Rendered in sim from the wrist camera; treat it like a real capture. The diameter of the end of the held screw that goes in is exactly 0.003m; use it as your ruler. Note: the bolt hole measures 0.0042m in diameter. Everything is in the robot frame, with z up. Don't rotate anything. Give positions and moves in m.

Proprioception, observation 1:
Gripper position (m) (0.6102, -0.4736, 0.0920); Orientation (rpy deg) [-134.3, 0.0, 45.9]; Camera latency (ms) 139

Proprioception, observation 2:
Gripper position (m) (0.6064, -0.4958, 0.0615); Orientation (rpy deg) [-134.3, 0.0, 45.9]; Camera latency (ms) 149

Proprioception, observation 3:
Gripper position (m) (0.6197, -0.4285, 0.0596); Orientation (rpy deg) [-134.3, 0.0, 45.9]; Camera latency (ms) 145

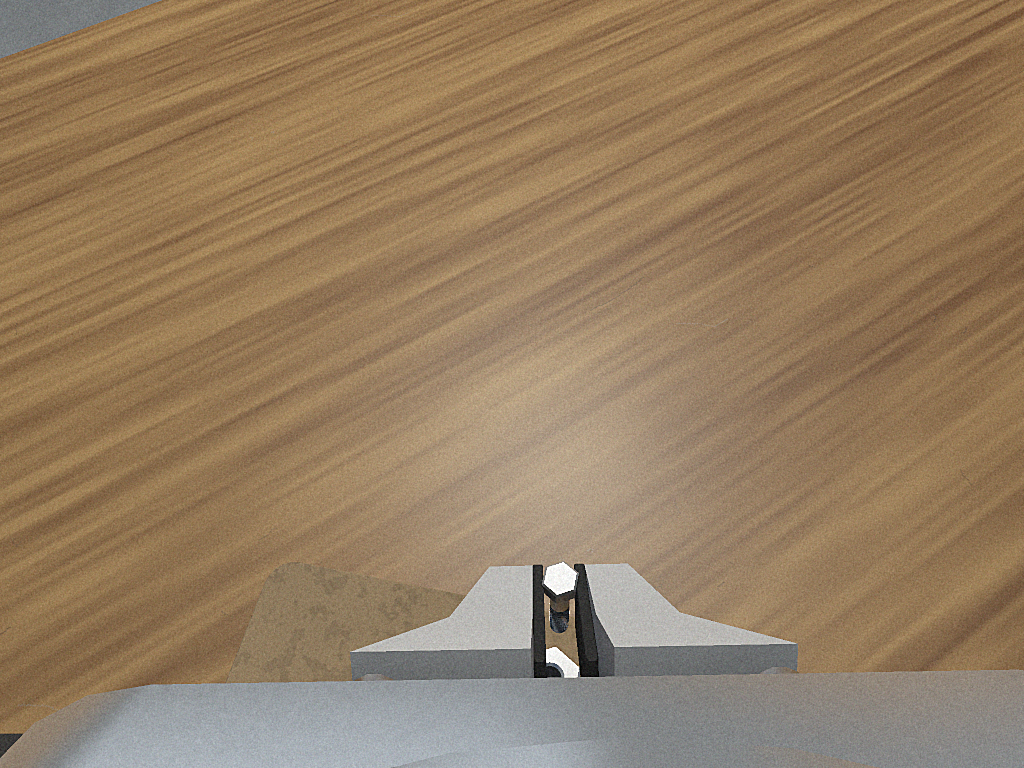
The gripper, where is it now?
(0.6197, -0.4285, 0.0596)

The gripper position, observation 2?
(0.6064, -0.4958, 0.0615)

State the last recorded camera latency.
145 ms

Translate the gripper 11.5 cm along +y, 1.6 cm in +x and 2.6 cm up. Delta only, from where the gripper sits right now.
(0.0160, 0.1150, 0.0260)
